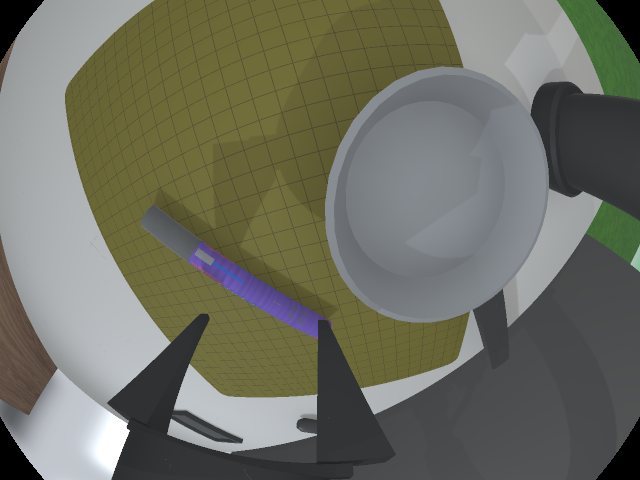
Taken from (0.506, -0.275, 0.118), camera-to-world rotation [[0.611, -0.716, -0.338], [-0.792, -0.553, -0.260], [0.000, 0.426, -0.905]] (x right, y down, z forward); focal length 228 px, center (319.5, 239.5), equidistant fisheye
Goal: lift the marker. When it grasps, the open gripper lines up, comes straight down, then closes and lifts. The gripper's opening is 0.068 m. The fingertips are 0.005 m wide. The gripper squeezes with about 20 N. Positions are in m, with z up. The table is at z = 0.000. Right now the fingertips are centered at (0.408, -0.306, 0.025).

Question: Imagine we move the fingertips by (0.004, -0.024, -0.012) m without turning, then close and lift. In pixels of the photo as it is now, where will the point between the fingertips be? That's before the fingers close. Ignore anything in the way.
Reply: (299, 321)

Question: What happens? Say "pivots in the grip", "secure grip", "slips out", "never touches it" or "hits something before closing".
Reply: slips out
